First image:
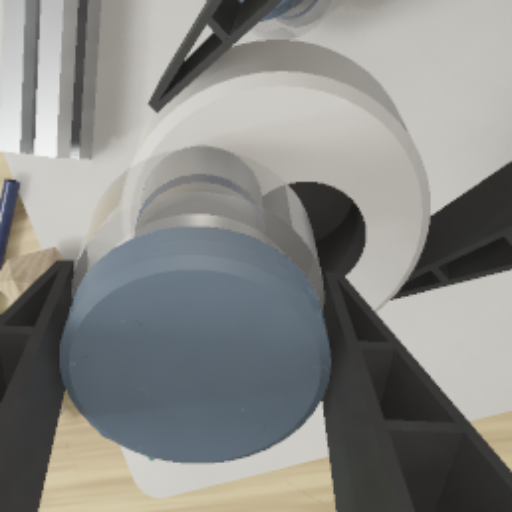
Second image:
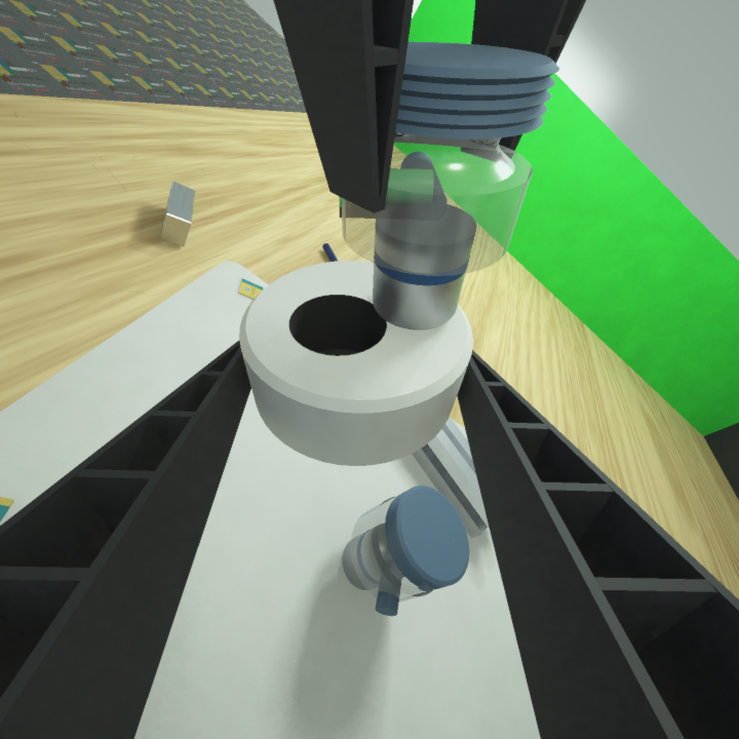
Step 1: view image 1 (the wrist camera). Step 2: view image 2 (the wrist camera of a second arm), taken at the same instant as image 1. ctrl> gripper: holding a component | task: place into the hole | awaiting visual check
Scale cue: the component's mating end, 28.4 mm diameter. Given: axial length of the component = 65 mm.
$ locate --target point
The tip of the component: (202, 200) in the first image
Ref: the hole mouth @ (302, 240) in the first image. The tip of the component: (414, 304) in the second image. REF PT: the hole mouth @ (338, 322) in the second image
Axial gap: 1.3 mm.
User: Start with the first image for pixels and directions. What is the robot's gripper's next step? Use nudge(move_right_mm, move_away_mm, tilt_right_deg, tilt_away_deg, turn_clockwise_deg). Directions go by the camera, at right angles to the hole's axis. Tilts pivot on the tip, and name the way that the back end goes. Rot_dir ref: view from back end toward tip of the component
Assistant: nudge(24.0, 12.1, -2, -1, 0)
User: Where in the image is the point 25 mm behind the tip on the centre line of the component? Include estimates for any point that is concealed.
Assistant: (200, 253)
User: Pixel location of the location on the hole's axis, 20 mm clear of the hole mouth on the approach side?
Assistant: (308, 283)
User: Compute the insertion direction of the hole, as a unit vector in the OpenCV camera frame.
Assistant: [0.05, -0.60, 0.80]
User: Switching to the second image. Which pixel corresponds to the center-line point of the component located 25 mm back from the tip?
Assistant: (423, 233)
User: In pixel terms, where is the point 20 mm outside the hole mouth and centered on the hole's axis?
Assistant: (338, 266)
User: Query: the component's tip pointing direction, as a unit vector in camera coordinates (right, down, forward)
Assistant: [-0.03, 0.69, 0.72]
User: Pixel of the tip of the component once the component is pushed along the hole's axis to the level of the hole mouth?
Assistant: (413, 307)
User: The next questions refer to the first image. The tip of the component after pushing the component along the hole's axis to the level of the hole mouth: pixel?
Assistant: (202, 198)
